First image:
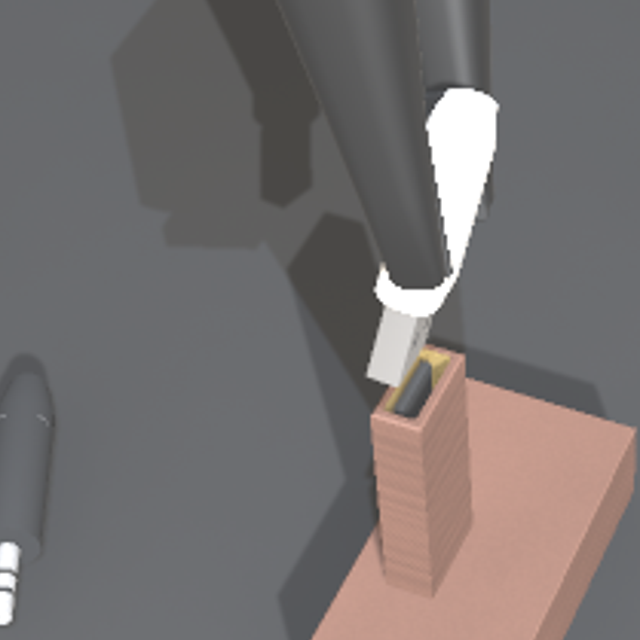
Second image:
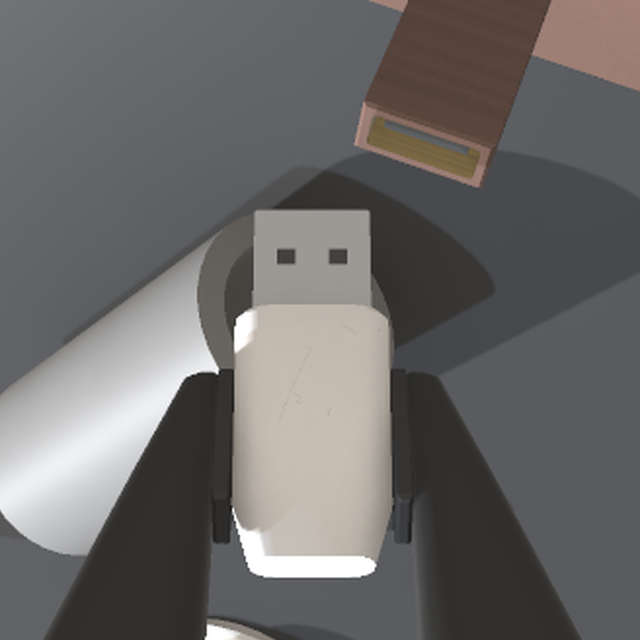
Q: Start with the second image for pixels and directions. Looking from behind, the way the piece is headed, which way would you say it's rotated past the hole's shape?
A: Counterclockwise.
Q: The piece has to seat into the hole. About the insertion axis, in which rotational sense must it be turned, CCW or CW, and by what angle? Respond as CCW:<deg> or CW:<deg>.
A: CW:6
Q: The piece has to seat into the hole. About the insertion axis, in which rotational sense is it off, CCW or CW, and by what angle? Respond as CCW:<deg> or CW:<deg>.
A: CCW:6
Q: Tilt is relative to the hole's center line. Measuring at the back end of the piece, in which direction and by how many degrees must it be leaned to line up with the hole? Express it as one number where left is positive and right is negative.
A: +21°
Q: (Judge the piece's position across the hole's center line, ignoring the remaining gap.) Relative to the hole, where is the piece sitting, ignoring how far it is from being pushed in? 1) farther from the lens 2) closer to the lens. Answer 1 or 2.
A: 1
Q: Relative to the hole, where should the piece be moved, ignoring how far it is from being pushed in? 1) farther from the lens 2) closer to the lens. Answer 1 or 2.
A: 2
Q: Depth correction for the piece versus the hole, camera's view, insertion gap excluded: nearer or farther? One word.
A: nearer
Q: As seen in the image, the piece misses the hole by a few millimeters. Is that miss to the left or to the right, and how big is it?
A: To the left, 7.9 mm
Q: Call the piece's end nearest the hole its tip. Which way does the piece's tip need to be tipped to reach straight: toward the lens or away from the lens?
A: Away from the lens, by 7°.
